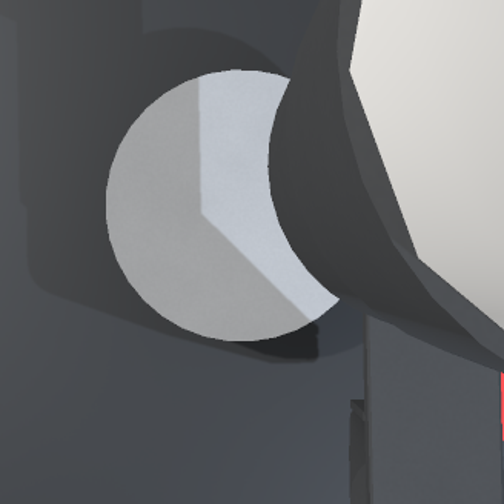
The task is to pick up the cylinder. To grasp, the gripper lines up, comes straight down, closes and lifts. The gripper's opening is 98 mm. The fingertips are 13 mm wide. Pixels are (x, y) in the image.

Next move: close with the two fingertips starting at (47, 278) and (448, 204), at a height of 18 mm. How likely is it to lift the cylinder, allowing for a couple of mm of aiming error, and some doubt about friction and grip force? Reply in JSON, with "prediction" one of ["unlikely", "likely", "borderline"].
{"prediction": "borderline"}
